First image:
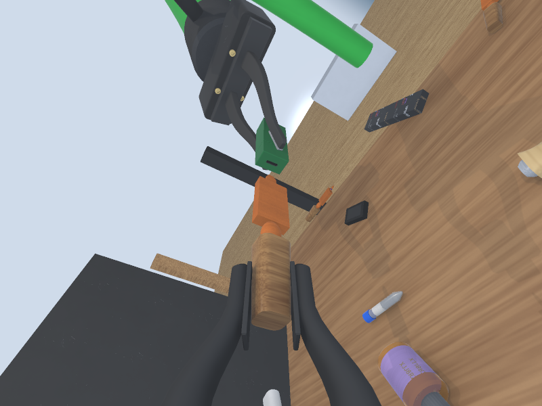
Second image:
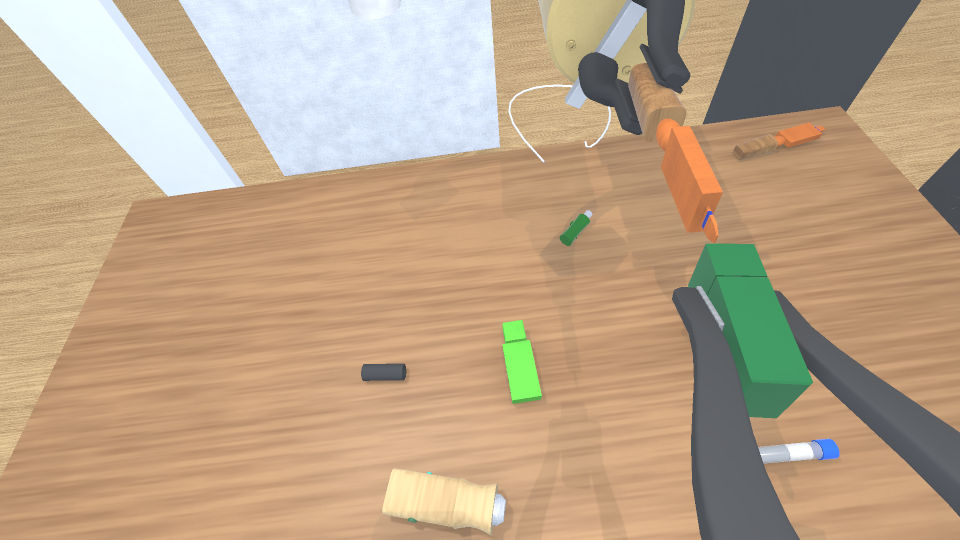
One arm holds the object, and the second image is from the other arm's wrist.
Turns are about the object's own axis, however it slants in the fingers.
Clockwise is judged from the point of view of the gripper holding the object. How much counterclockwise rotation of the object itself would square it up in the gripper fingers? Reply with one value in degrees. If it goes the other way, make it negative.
29.1
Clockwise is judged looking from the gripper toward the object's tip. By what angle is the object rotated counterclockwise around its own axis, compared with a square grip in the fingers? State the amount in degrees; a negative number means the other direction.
-29.1
